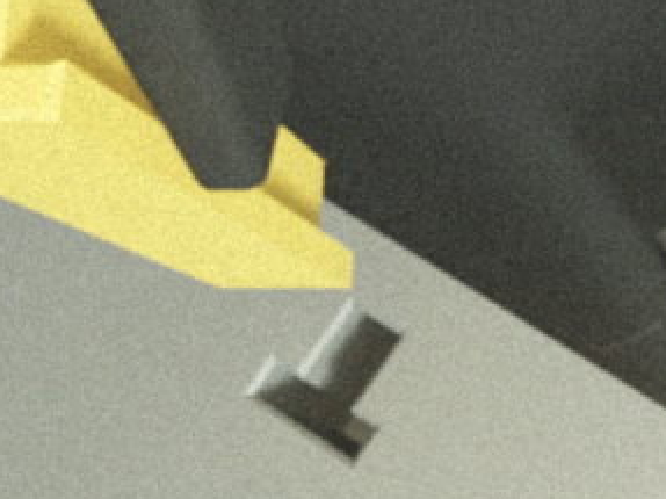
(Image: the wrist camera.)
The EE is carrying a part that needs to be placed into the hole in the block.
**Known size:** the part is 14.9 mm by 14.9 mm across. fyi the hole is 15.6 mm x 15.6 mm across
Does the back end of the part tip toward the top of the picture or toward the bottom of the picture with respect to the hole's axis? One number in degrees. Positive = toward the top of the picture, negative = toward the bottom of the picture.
-6

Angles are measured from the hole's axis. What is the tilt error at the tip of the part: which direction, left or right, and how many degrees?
Left, 4°

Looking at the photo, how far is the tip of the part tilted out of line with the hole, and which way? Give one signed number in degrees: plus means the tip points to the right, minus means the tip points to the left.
-4°

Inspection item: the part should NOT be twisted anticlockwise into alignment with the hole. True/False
True

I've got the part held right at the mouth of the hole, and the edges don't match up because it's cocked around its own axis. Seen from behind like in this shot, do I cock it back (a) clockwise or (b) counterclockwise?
a

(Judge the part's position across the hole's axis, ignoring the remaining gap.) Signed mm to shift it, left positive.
-2.6 mm

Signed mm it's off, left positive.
2.6 mm

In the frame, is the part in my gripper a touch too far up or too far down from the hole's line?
up

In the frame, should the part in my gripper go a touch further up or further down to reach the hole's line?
down
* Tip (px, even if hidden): (291, 225)
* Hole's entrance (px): (338, 372)
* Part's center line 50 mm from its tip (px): (81, 90)
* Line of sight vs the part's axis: 22°
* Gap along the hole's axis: 12.1 mm
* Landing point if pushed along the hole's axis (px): (328, 254)
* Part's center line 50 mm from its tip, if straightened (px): (48, 30)
